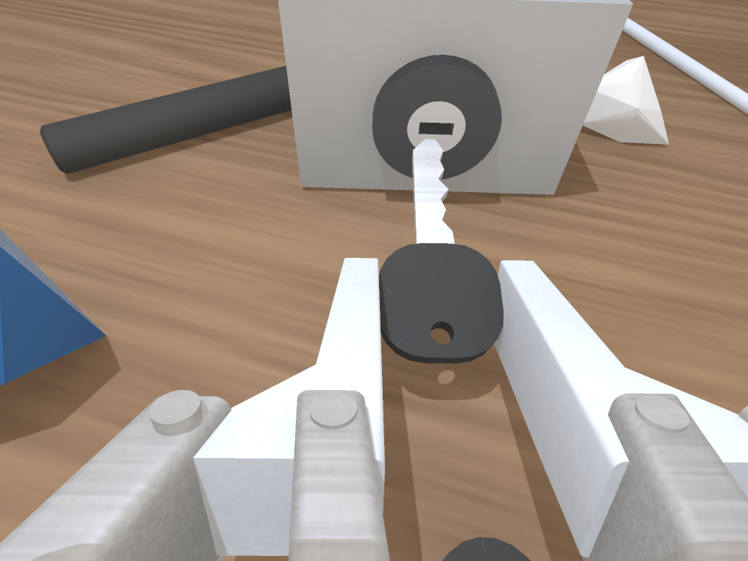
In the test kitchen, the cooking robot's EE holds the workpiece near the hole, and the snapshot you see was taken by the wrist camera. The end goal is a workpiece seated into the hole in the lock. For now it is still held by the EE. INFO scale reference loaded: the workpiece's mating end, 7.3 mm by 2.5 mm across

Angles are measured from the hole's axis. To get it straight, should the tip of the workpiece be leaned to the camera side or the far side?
Lean it 14° to the far side.
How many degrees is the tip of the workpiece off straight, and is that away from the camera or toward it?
14°, toward the camera
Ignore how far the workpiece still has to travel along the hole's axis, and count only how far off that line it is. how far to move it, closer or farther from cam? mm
farther, 3 mm
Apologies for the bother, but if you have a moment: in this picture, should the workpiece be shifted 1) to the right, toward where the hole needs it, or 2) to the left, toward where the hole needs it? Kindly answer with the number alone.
1
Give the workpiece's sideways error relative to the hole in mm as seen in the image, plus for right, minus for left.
-2 mm
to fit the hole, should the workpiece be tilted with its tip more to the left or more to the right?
left
